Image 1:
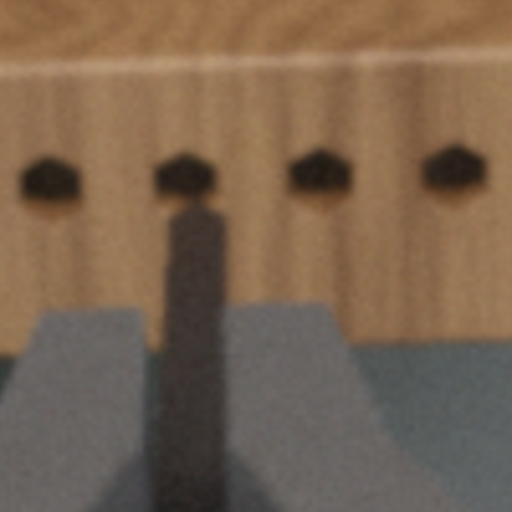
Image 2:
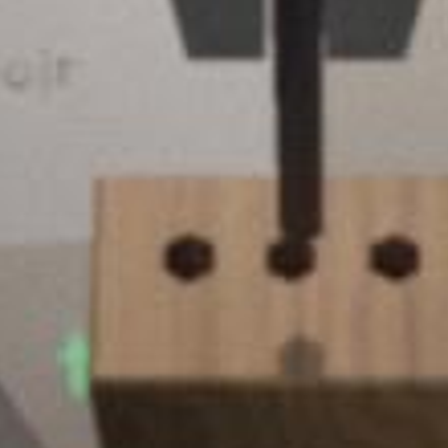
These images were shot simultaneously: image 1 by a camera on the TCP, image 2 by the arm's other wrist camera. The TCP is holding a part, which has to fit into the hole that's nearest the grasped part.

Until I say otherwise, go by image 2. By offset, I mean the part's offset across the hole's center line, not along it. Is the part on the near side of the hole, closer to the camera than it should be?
Yes
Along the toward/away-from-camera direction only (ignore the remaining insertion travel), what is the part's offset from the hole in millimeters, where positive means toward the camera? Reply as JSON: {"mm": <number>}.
{"mm": 0.6}
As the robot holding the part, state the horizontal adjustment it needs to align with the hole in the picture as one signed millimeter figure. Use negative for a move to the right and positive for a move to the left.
+0.8 mm
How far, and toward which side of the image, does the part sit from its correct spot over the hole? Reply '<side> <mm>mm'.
right 0.8mm
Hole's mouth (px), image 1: (185, 187)
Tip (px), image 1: (198, 231)
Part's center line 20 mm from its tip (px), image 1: (195, 352)
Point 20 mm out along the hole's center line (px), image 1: (183, 300)
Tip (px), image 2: (301, 224)
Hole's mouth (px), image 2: (291, 258)
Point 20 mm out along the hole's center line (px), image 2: (290, 129)
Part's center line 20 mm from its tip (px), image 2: (299, 87)
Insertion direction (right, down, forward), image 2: [0.00, 0.37, 0.93]
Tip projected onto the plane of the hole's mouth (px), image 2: (301, 264)
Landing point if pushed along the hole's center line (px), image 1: (198, 196)
